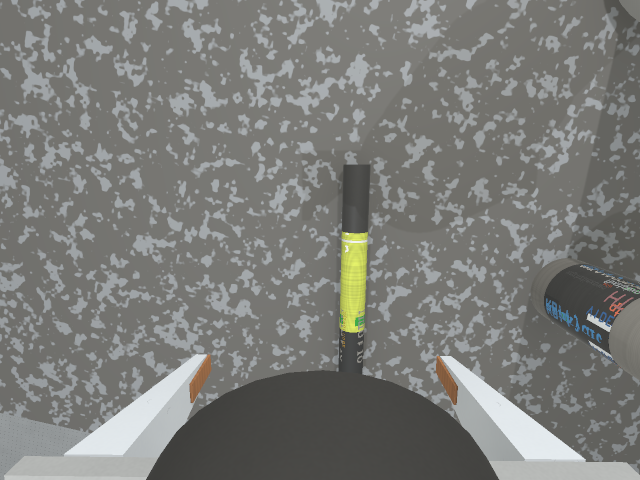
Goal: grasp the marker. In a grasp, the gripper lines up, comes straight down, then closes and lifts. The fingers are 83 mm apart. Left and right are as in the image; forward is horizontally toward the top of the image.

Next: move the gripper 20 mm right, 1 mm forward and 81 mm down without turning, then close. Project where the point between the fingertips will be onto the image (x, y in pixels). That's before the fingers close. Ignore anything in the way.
[358, 289]

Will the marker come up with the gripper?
No
